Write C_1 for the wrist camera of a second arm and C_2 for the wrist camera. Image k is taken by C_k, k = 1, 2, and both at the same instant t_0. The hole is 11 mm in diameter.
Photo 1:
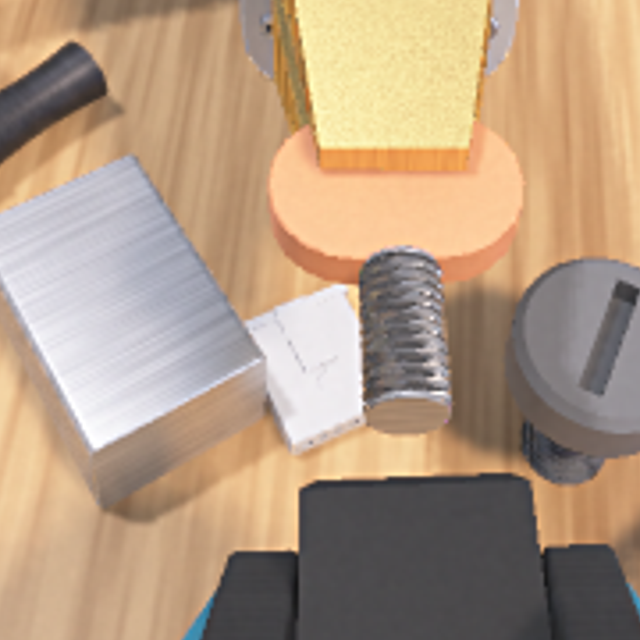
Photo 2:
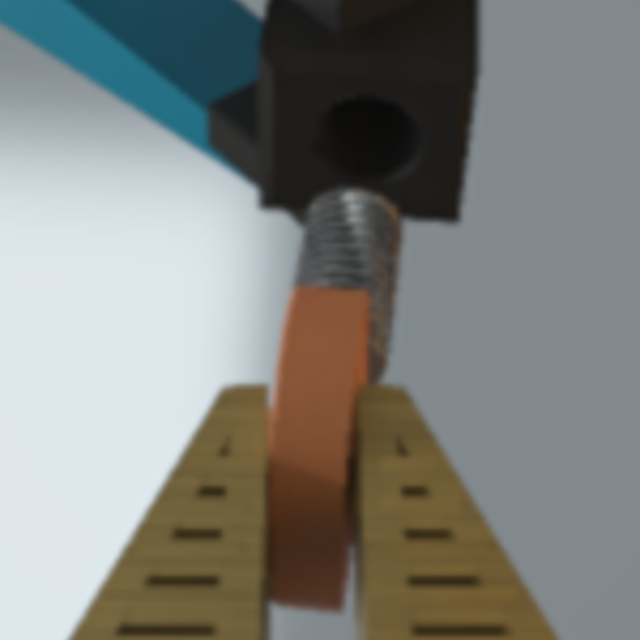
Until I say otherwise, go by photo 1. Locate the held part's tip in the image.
(408, 417)
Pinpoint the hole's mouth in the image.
(399, 522)
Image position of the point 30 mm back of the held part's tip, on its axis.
(395, 187)
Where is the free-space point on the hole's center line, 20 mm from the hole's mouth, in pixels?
(390, 349)
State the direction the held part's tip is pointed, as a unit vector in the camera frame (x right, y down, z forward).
[0.04, 0.74, -0.67]
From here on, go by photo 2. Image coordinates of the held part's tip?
(354, 224)
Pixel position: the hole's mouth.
(367, 141)
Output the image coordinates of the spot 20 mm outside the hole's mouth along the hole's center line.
(356, 274)
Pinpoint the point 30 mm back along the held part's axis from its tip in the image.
(318, 461)
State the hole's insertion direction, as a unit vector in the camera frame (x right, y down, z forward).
[0.08, -0.70, 0.71]
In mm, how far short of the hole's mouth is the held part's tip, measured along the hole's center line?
11.3 mm
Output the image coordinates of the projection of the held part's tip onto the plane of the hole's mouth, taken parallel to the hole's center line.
(361, 152)
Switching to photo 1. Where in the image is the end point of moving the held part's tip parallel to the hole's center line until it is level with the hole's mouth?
(414, 519)
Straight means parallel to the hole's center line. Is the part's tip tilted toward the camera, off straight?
No.
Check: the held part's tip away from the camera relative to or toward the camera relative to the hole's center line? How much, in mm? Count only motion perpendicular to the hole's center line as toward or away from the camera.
Toward, 0.6 mm
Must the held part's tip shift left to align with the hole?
Yes
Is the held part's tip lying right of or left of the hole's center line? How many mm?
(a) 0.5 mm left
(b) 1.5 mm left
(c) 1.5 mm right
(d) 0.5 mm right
c
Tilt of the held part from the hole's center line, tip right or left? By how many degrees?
0 degrees
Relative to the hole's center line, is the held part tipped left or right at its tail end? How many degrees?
0 degrees
